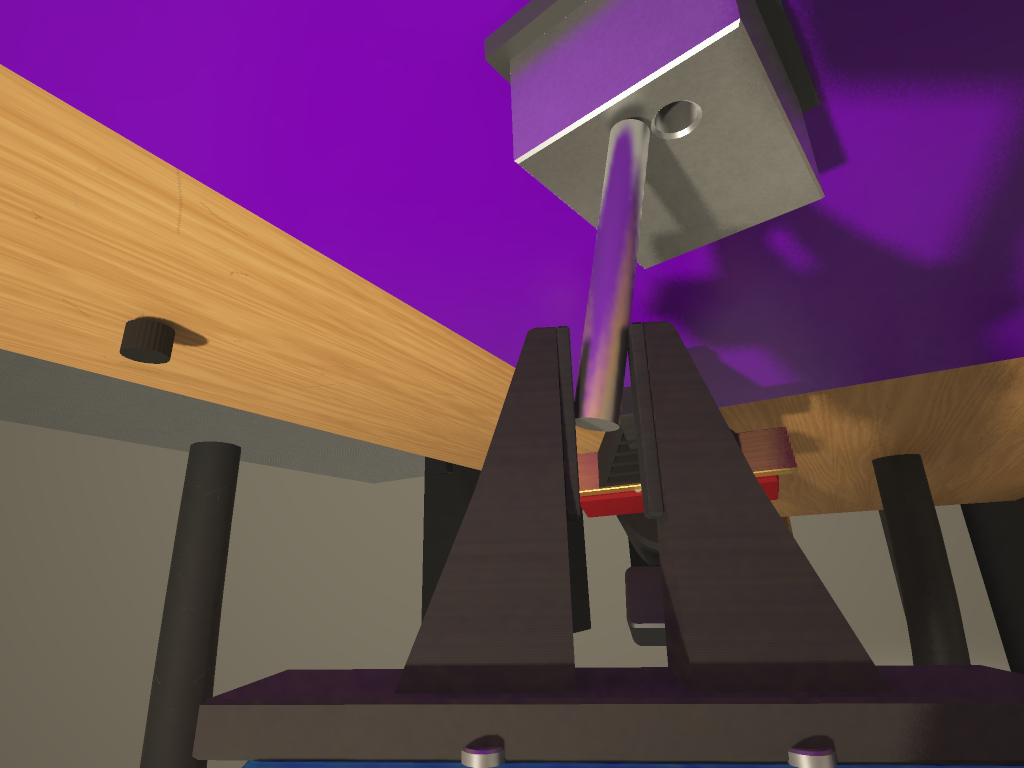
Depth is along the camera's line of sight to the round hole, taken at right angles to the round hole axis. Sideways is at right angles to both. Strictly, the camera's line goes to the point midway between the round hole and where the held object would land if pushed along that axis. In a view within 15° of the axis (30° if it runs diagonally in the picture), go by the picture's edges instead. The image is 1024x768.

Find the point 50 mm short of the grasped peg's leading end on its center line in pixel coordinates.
(598,394)

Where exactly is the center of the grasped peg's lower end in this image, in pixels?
(629,134)

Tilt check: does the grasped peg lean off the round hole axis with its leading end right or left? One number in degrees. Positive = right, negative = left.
11

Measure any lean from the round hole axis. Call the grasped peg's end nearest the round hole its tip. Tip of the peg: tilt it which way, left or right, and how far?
11° to the left

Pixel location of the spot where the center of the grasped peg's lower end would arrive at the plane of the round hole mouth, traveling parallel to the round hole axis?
(628,126)

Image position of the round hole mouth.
(676,120)

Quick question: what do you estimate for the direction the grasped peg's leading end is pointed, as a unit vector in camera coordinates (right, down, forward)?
[0.17, -0.93, 0.32]

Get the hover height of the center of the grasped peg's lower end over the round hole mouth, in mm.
1.9 mm

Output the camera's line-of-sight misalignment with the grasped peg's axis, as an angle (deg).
46°

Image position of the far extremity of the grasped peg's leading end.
(632,148)

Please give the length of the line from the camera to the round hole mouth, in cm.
11.3 cm

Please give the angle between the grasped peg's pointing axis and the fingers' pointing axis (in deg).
11°

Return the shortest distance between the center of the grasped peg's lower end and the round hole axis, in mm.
8.4 mm
